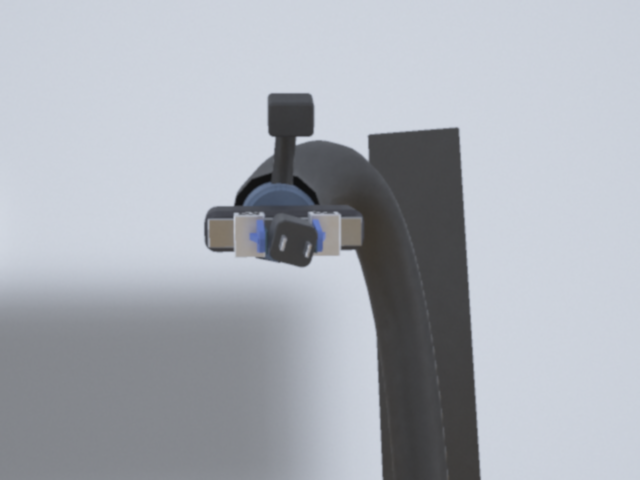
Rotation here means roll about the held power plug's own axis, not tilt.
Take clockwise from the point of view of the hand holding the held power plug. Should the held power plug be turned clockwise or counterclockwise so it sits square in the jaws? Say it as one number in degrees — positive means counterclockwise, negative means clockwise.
-16
